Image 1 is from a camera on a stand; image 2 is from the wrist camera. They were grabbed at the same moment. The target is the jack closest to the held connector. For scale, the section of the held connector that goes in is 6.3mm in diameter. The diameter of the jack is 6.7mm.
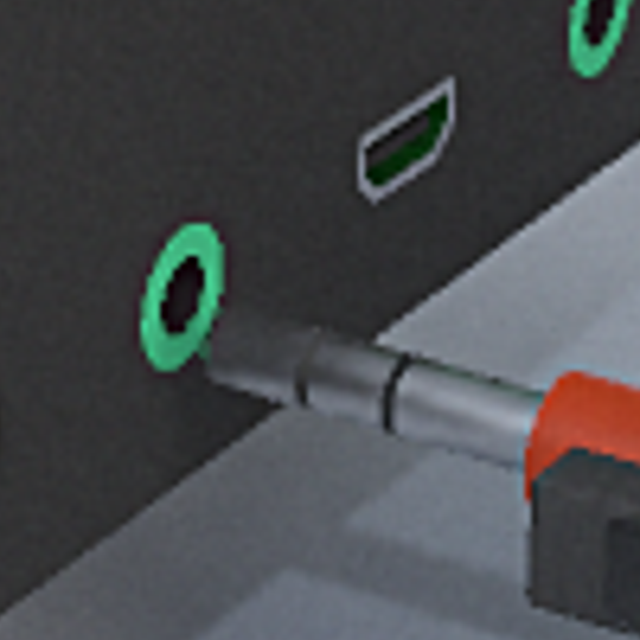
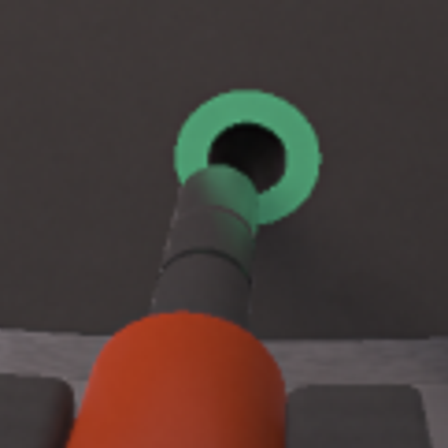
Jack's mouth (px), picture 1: [182, 296]
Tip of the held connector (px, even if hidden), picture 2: [218, 198]
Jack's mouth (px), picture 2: [247, 159]
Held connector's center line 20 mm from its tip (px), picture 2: [200, 314]

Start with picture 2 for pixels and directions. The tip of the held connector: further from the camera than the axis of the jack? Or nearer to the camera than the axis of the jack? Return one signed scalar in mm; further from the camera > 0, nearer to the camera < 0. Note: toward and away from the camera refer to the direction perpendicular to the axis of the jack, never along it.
2.0

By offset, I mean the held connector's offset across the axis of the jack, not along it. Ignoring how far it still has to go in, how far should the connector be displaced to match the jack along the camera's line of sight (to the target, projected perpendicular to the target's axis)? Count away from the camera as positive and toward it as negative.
-2.0 mm
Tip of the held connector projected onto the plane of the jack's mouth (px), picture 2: [222, 177]
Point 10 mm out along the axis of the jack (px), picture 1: [291, 328]
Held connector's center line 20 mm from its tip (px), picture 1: [440, 405]
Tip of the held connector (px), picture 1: [217, 340]
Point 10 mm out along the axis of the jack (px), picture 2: [242, 205]
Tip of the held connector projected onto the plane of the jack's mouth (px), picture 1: [167, 325]
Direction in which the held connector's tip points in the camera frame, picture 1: [-0.85, -0.26, 0.45]
